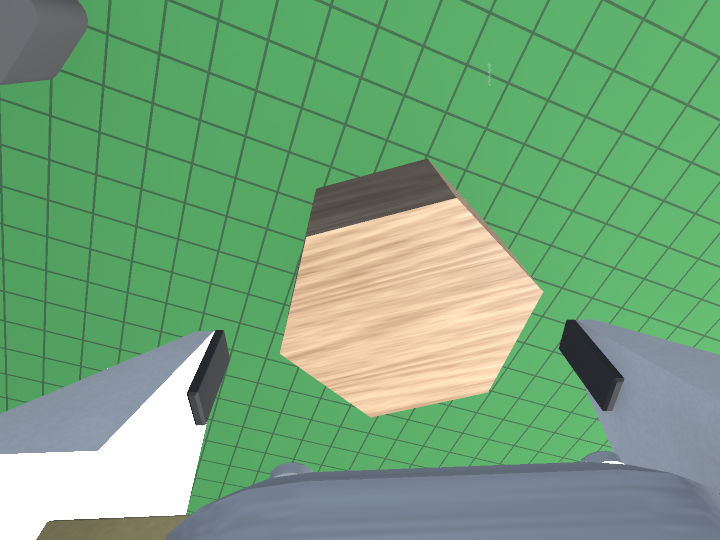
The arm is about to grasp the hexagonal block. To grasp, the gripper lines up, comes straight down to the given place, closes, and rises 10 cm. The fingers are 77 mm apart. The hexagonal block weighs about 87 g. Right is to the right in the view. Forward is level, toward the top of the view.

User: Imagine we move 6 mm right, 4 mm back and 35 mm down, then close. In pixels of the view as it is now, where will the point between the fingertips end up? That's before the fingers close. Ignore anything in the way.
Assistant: (401, 280)

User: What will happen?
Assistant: It's held firmly, and lifts cleanly.
